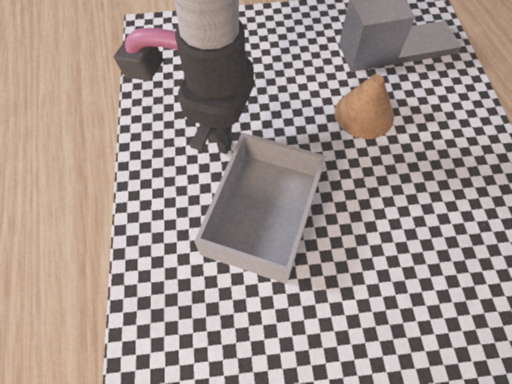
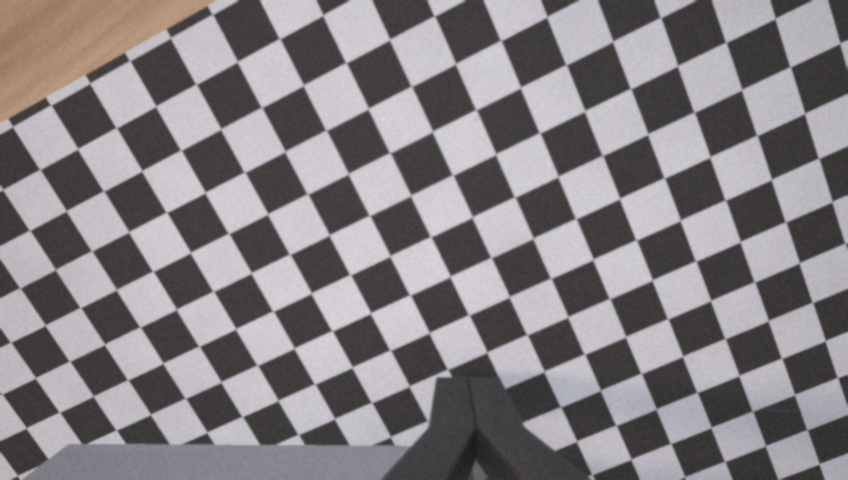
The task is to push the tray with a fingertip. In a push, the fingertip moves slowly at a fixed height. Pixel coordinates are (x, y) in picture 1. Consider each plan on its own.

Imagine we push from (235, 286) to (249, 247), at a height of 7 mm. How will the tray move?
It slides along with almost no turn.

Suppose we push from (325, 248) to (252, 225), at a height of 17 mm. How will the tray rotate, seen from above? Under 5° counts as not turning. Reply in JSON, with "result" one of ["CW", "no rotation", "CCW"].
{"result": "CW"}

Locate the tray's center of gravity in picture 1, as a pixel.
(263, 207)

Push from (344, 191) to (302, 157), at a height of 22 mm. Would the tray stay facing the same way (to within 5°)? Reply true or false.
false

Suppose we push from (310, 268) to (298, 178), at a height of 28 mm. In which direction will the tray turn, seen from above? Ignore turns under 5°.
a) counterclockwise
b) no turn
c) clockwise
a

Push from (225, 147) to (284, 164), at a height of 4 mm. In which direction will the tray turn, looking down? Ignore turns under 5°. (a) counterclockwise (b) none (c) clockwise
c
